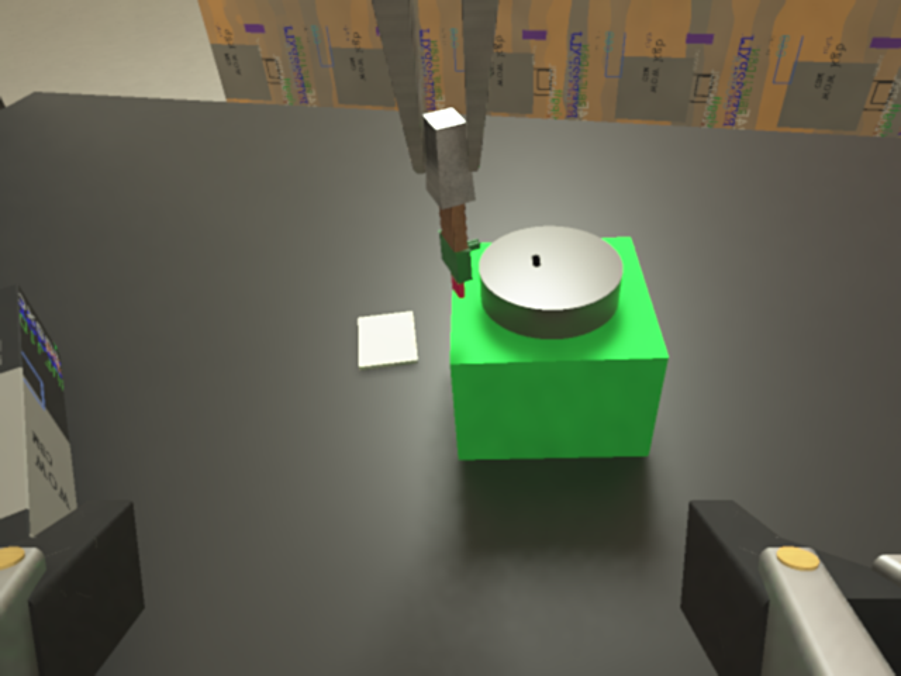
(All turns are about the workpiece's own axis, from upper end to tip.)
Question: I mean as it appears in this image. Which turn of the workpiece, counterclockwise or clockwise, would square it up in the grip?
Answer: Clockwise
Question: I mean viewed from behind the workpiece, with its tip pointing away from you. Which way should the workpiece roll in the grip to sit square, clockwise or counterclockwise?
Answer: Clockwise
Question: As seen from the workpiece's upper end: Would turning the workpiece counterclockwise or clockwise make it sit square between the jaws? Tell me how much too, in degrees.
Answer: 23 degrees clockwise
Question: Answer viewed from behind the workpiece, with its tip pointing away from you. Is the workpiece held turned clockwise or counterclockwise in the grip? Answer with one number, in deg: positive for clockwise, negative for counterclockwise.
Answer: -23
